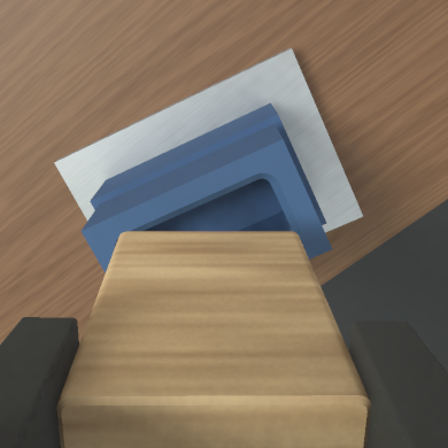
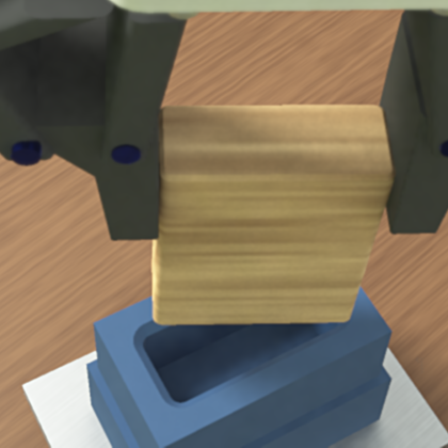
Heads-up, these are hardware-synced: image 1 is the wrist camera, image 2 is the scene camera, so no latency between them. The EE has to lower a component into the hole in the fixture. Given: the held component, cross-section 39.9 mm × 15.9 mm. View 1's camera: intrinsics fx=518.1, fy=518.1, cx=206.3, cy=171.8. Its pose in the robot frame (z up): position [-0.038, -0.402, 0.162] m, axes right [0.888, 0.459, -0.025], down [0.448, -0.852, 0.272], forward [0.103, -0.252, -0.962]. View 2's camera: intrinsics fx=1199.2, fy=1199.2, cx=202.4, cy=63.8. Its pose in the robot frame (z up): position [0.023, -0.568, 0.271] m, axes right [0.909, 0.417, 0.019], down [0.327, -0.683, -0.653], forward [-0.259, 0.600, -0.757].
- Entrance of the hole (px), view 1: [206, 240]
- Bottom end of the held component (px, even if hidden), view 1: [209, 262]
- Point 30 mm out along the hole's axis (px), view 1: [202, 301]
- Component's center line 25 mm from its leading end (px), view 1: [210, 326]
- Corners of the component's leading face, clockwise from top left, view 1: [122, 233], [295, 233], [292, 290], [125, 290]
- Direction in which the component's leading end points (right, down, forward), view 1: [-0.01, -0.30, 0.95]
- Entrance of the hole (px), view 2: [242, 327]
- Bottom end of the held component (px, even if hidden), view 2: [250, 289]
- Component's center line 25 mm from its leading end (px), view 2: [261, 224]
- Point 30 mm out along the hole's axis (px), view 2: [249, 251]
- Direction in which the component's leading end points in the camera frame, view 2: [-0.05, 0.63, 0.77]
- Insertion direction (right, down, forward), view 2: [-0.02, 0.65, 0.76]
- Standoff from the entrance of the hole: 14 mm
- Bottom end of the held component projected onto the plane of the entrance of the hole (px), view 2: [246, 323]
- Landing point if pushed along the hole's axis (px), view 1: [210, 237]

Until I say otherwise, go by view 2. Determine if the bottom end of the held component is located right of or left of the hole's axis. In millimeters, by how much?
1 mm right

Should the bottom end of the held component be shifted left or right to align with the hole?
Left

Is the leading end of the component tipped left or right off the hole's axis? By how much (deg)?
2 deg left

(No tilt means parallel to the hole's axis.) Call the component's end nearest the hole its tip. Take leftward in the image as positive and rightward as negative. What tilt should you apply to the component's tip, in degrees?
-2°

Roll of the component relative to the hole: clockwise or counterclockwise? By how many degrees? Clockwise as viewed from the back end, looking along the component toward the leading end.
26 deg clockwise

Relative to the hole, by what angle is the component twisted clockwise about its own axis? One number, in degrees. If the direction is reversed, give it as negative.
26

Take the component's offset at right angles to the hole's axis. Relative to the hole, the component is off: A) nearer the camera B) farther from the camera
B

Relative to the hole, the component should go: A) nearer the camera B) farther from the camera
A

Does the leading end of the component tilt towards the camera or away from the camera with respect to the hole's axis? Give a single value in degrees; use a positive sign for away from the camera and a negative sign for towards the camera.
1

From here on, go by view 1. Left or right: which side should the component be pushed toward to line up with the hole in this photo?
left

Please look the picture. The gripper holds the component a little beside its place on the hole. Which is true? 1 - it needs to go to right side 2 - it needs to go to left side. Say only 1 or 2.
2
